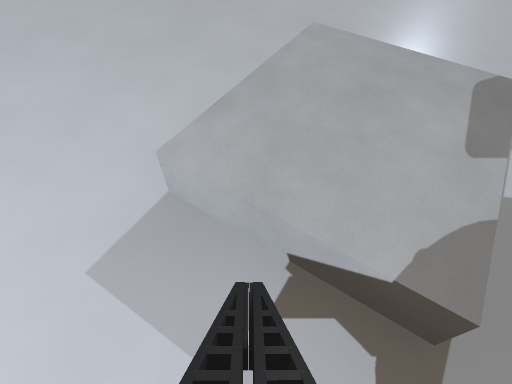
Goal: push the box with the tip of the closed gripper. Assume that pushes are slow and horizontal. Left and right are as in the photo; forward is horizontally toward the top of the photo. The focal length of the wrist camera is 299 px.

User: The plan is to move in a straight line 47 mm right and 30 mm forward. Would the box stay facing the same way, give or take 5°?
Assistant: No.

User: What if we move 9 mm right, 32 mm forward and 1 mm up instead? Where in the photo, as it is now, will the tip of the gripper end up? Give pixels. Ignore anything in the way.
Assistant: [270, 217]

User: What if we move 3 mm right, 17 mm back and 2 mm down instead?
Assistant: [256, 341]
